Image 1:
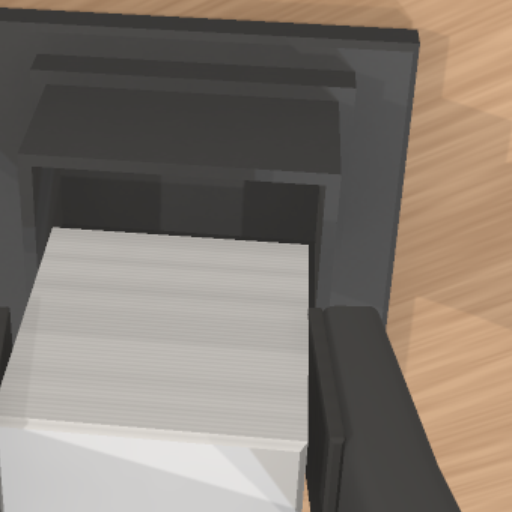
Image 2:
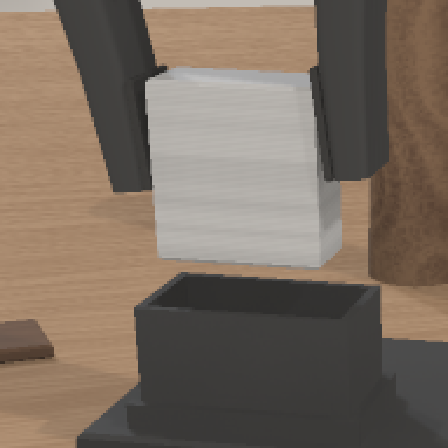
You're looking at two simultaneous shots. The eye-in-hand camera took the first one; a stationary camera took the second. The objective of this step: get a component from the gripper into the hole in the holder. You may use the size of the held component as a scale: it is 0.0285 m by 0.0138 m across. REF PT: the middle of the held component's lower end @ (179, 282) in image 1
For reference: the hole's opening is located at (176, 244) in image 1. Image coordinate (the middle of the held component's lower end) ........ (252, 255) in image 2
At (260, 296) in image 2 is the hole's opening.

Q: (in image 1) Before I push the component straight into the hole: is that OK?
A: Yes. It's lined up and straight, so push it straight in.

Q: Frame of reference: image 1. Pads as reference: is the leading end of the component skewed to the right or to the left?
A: Right

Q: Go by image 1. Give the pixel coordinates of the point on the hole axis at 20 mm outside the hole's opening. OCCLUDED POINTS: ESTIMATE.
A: (156, 357)

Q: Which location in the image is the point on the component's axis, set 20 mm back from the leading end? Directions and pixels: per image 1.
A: (159, 407)

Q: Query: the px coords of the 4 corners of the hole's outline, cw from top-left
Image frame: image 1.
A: (31, 166), (326, 185), (314, 318), (39, 298)

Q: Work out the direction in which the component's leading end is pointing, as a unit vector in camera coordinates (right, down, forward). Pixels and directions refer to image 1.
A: [0.11, -0.47, 0.88]

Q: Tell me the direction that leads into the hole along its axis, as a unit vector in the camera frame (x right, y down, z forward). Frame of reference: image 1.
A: [0.11, -0.47, 0.88]

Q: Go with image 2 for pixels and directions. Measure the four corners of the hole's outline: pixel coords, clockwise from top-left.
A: (146, 305), (186, 275), (369, 287), (340, 319)

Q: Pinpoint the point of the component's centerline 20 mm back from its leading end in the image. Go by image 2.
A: (245, 140)

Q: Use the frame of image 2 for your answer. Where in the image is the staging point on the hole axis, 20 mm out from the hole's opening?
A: (254, 183)

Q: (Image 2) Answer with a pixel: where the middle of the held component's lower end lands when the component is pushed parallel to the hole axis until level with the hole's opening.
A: (254, 296)

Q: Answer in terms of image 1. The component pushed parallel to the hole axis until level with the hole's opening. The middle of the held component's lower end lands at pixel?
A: (185, 244)
